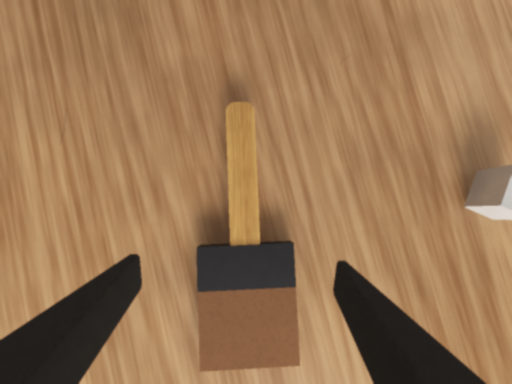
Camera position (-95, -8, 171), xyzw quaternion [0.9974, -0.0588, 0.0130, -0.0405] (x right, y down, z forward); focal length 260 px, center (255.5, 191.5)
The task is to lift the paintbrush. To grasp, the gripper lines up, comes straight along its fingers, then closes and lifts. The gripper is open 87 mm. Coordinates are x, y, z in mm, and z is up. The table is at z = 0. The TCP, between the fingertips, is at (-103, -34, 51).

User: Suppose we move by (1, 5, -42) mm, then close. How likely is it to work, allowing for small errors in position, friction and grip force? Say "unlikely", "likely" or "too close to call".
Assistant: likely

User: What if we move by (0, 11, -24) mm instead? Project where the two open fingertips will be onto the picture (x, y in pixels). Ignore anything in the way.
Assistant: (157, 240) and (317, 245)
